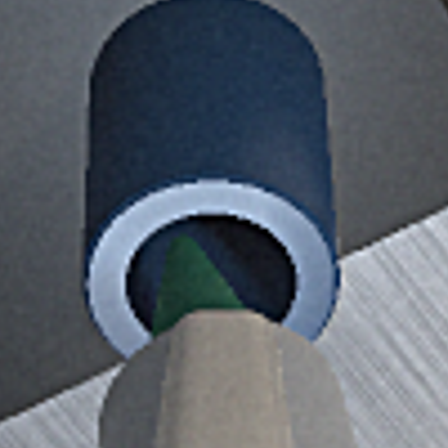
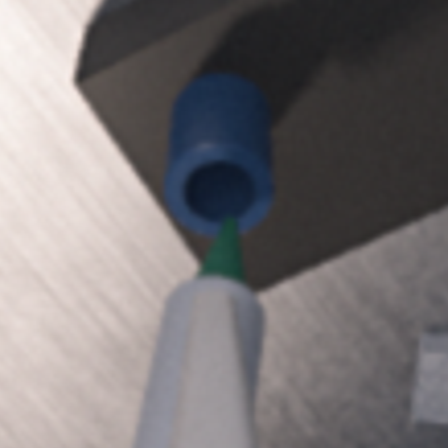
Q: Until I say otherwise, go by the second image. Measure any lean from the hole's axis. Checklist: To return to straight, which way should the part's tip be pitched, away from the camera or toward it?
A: The tip should be pitched 5.9° away from the camera.
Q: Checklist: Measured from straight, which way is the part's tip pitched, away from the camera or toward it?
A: The tip is pitched 5.9° toward the camera.
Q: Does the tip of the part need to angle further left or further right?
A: Further left
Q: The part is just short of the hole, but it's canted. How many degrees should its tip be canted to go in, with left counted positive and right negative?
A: +6.1°
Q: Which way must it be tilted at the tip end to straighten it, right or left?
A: left
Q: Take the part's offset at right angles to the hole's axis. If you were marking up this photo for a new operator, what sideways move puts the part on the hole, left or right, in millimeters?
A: Left, 1.9 mm
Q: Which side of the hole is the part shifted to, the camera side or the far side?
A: The far side, 4.2 mm.
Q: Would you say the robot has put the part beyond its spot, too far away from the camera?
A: Yes
